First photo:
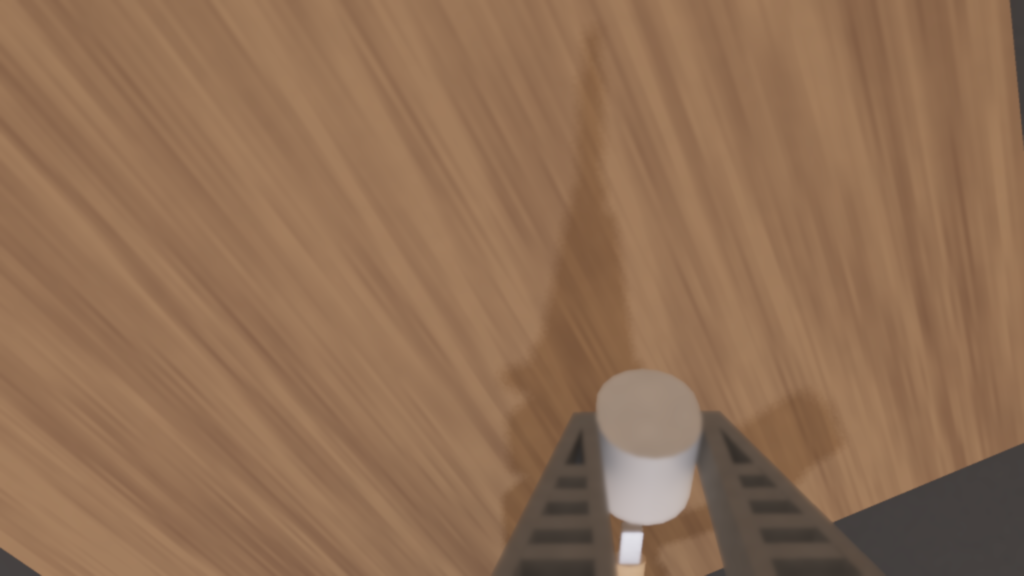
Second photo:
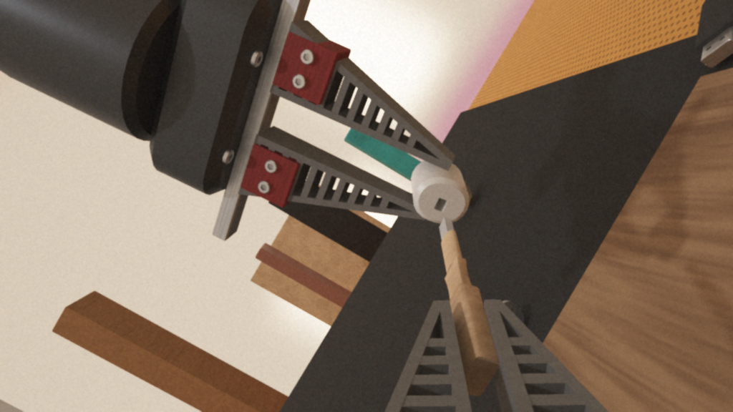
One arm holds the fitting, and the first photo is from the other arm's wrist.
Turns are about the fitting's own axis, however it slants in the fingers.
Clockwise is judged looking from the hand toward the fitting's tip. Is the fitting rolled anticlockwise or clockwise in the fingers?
clockwise
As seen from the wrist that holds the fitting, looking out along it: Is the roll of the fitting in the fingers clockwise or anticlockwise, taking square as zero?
clockwise
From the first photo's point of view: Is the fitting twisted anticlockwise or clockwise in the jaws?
anticlockwise
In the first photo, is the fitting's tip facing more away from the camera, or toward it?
toward
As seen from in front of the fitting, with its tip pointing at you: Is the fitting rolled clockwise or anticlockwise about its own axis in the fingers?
anticlockwise
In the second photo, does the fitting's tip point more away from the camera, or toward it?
away
